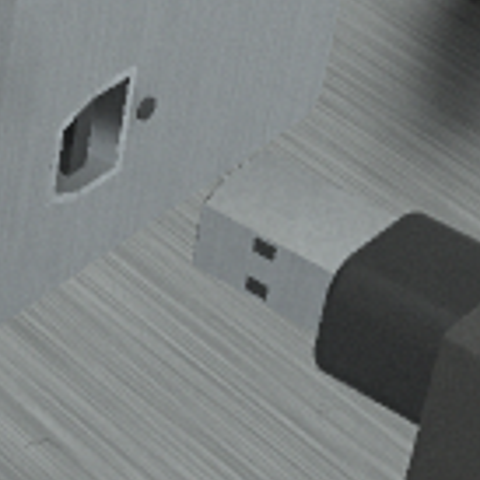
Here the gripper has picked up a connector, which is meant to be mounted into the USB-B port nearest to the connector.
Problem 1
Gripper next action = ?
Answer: It's lined up and straight, so guide it straight in.
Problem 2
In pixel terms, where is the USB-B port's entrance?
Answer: (90, 141)
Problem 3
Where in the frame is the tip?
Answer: (224, 212)
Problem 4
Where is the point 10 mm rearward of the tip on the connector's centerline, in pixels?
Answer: (340, 274)
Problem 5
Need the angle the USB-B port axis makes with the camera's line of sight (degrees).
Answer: 64
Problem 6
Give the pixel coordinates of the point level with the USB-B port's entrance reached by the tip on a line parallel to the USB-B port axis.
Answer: (92, 140)
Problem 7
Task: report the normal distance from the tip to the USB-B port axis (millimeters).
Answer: 0.3
